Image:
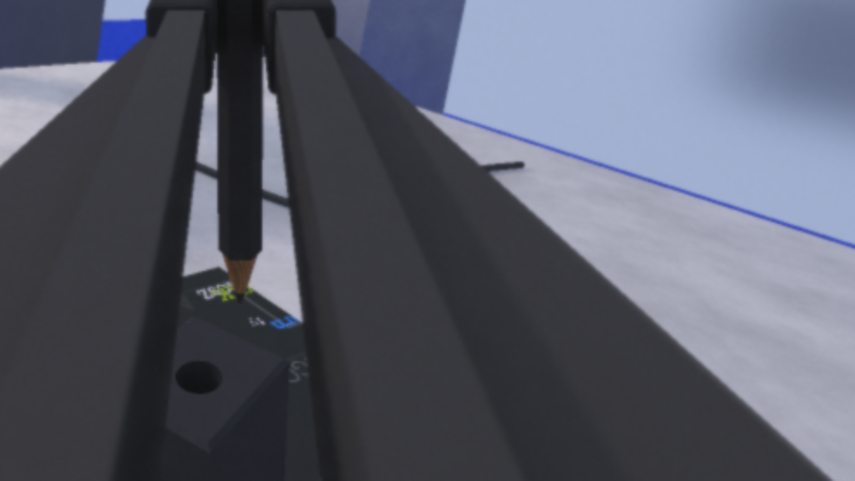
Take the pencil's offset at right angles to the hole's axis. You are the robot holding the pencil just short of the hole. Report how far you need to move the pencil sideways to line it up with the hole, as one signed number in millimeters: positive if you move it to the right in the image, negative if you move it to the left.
-7 mm
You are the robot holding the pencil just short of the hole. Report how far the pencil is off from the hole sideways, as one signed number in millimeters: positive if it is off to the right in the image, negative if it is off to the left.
+7 mm
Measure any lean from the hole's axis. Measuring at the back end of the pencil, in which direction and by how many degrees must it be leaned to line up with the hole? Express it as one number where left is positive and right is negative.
-2°
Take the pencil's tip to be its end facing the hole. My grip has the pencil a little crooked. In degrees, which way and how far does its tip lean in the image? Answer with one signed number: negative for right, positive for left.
-2°
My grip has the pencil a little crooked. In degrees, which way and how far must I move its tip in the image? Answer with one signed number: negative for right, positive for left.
2°
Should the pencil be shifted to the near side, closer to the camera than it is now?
No
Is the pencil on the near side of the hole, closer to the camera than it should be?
Yes
